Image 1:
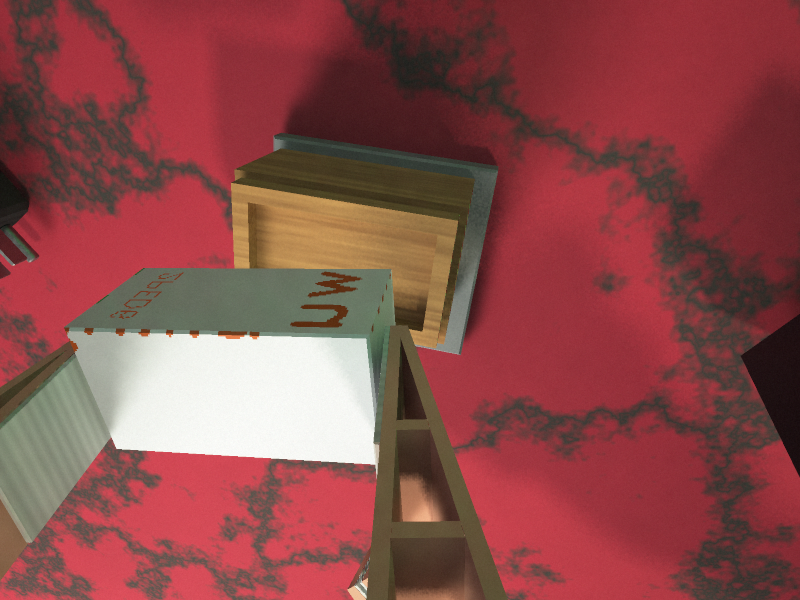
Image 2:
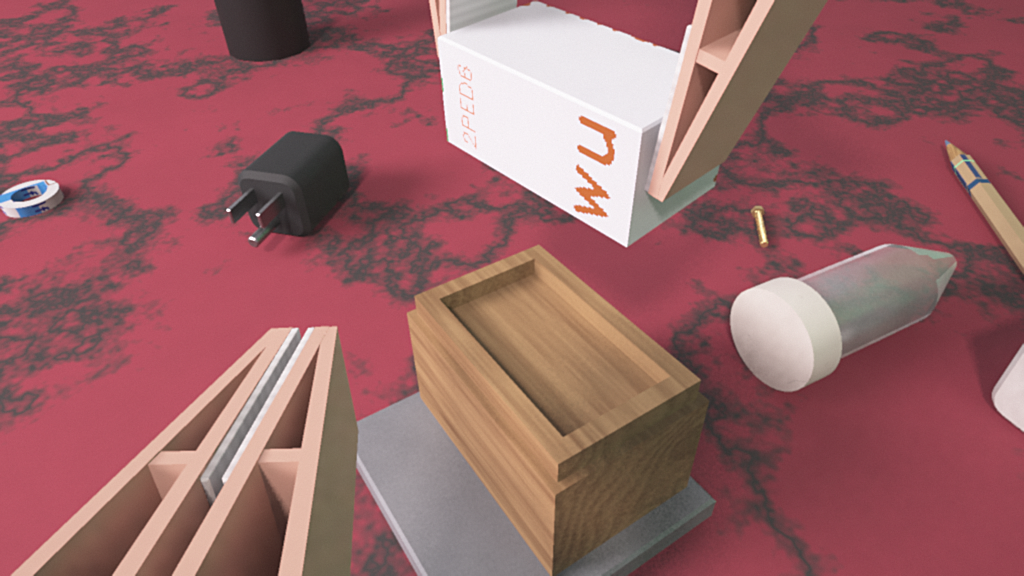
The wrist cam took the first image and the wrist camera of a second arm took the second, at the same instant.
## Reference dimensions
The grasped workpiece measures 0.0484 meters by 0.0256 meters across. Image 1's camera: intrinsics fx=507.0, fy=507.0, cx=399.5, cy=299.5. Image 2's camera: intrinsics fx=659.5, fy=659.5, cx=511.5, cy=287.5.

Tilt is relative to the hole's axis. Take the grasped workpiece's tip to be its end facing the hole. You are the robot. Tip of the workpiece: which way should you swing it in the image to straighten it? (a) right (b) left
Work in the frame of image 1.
a
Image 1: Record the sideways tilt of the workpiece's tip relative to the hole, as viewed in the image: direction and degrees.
Left, 3°
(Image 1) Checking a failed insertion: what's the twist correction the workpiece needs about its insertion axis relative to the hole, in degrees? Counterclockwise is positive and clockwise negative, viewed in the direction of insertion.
-9°
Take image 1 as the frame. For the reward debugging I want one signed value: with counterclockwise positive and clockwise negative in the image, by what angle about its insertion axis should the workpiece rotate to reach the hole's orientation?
-9°
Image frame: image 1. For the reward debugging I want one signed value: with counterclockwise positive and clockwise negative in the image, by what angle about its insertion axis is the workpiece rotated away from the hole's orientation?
9°
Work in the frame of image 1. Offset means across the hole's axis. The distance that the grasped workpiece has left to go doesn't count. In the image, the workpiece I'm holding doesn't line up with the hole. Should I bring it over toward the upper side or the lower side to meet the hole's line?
lower
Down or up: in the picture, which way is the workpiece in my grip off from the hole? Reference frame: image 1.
up
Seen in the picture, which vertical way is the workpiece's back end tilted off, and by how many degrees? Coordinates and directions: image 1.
Down, 2°
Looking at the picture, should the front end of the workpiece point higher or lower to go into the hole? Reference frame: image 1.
lower
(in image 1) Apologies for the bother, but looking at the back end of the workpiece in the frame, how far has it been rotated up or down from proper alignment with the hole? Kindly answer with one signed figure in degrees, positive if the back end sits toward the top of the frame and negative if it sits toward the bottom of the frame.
-2°
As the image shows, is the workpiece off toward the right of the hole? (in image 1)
Yes
